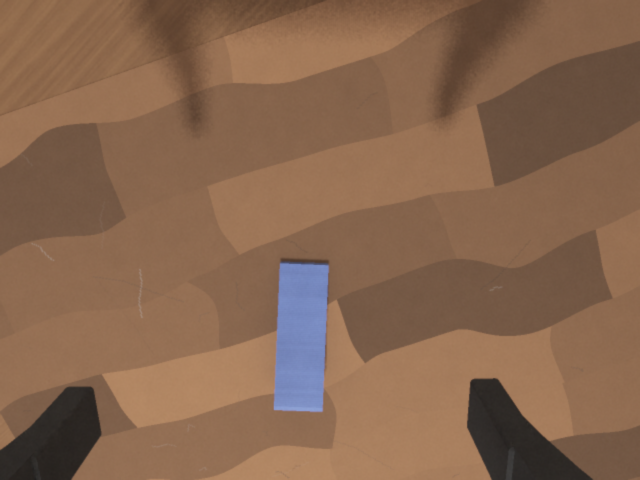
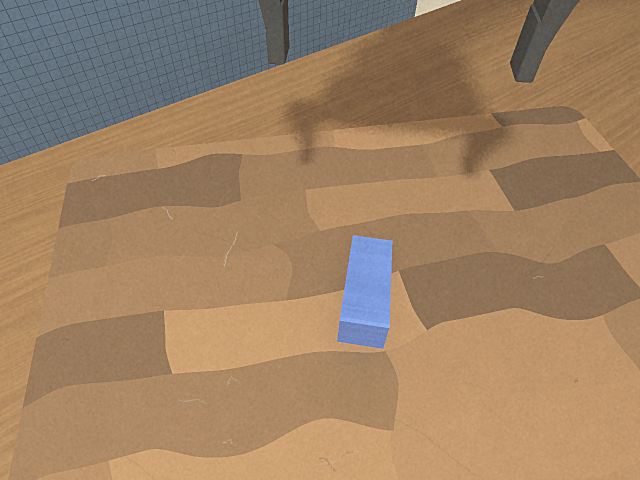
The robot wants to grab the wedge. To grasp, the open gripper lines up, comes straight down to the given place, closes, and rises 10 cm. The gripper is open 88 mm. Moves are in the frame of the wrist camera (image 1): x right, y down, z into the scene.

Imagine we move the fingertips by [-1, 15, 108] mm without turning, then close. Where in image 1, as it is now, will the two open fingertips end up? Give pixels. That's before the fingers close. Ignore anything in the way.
[206, 356] and [391, 352]

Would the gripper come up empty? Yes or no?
No
